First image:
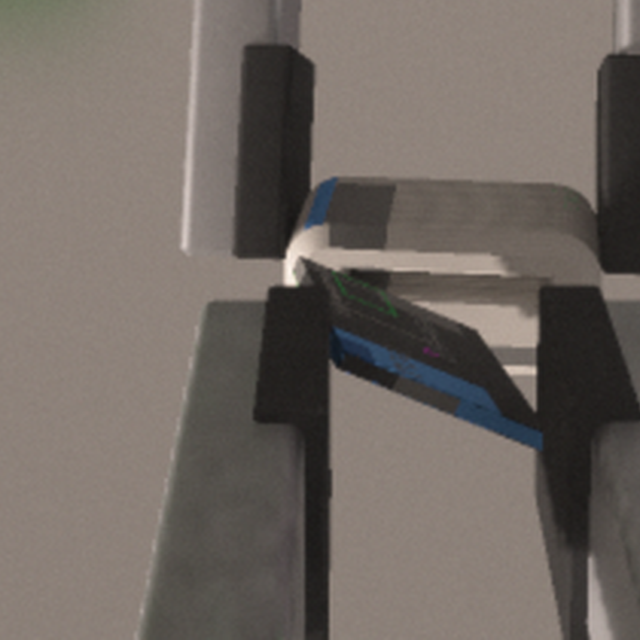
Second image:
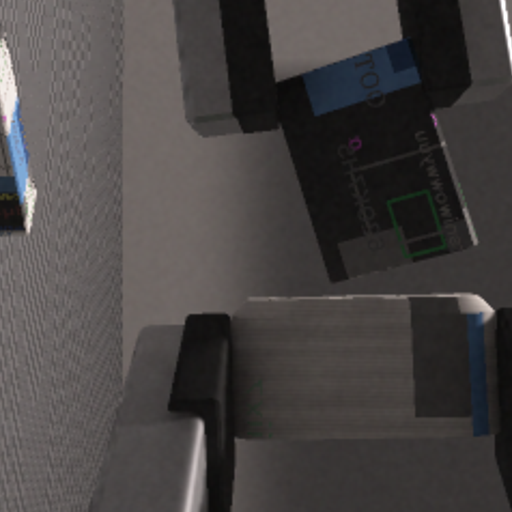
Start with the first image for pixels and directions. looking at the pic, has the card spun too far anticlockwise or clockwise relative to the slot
clockwise
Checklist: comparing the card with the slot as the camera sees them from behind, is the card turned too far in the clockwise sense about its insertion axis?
Yes
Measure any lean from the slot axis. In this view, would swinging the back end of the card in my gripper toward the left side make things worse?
No
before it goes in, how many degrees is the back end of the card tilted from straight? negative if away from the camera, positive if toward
+8°
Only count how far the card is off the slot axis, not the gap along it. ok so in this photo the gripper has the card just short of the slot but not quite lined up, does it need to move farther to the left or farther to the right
farther to the right
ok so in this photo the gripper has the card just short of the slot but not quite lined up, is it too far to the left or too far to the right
too far to the left
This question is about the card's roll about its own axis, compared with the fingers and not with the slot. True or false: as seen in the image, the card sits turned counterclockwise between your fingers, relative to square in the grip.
False
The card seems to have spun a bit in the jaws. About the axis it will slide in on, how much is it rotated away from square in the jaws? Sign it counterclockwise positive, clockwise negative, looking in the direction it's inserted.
-26°
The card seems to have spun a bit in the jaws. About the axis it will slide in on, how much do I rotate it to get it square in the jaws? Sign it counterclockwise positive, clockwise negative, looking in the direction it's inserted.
26°
